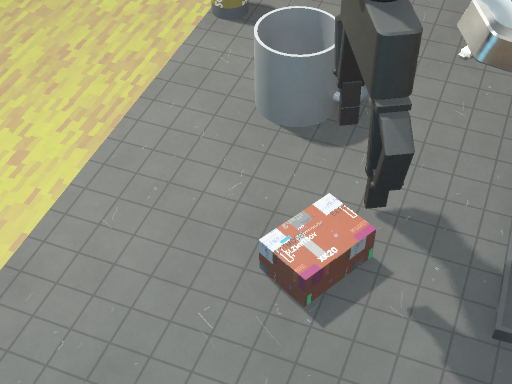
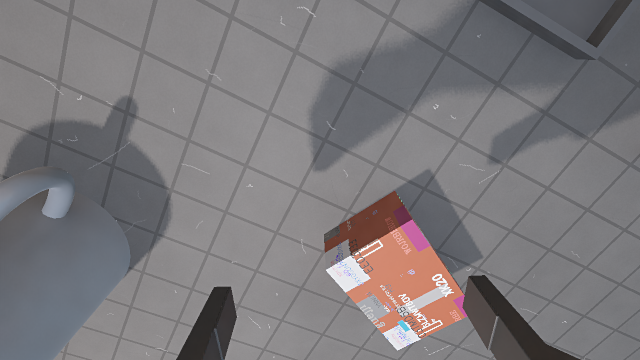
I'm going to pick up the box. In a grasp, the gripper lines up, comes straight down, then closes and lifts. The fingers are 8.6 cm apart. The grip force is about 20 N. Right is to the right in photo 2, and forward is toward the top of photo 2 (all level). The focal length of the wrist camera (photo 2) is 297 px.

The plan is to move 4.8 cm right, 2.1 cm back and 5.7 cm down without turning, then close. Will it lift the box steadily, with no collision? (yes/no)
no

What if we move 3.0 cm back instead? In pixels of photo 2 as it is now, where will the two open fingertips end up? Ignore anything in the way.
(242, 357) and (451, 347)

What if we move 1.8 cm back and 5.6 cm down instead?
(261, 251) and (412, 244)

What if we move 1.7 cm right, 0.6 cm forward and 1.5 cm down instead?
(284, 263) and (492, 254)

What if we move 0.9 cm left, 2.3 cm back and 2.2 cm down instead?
(231, 303) and (414, 295)

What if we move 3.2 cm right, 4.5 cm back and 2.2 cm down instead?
(319, 336) and (491, 328)

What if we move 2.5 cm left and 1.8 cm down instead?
(185, 270) and (387, 262)

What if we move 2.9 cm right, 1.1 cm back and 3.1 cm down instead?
(312, 268) and (488, 260)
